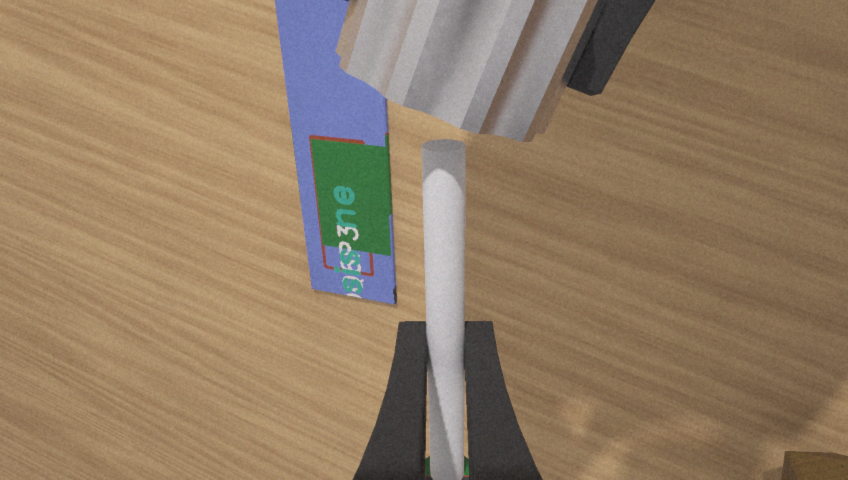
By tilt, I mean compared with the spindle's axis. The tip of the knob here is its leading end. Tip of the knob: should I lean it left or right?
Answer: Right.
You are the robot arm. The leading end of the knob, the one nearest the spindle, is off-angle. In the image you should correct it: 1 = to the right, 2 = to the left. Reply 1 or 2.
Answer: 1
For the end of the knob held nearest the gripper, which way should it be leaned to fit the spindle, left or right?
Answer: left
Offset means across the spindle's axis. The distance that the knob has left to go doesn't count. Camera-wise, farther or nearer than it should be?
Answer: Farther
